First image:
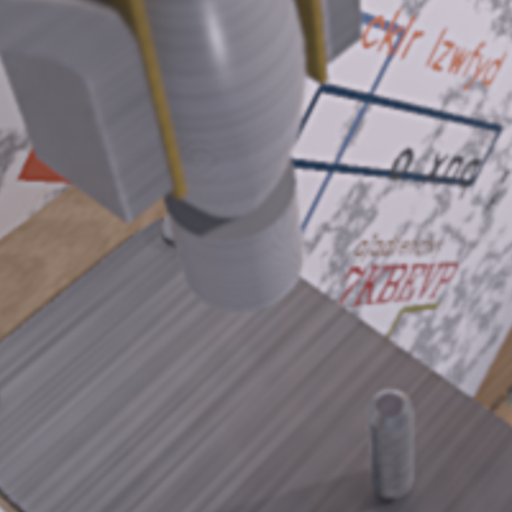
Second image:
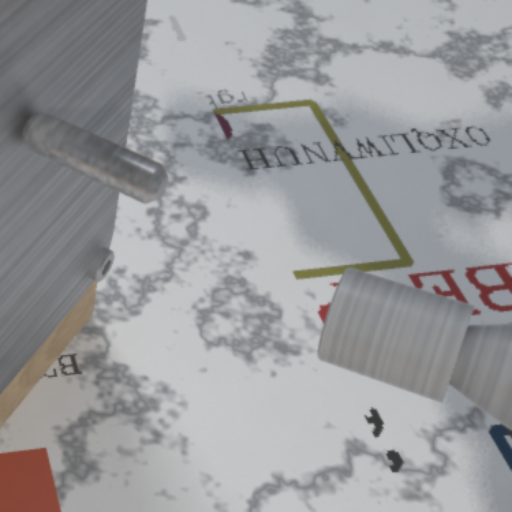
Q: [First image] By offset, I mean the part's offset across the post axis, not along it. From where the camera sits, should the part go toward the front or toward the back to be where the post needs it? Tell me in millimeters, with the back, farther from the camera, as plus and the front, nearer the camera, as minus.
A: -7 mm

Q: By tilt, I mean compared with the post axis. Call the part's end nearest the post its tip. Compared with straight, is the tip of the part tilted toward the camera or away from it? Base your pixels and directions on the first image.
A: The tip is tilted 8° away from the camera.

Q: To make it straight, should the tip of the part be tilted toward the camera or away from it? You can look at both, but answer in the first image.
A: The tip should be tilted 8° toward the camera.

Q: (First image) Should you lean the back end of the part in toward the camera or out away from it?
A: away

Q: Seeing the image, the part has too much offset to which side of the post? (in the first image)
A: The left
